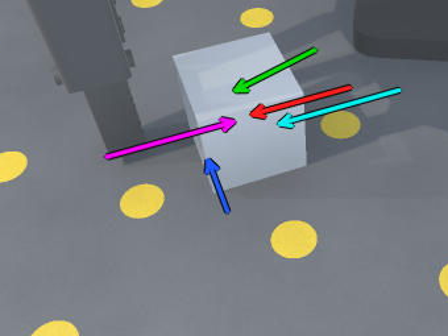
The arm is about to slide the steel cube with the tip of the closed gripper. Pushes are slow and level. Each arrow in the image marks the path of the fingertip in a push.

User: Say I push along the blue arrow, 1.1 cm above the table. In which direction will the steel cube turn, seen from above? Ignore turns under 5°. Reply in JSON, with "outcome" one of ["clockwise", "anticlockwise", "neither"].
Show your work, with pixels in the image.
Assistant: The push goes from (227, 211) to (208, 160).
In the image, it goes mostly up.
The center of mass is at (241, 112). Projected to the push's height, it's at (243, 122).
The push's line passes left of the center of mass.
Pushing up, left of the center of mass, turns it clockwise.
Answer: {"outcome": "clockwise"}
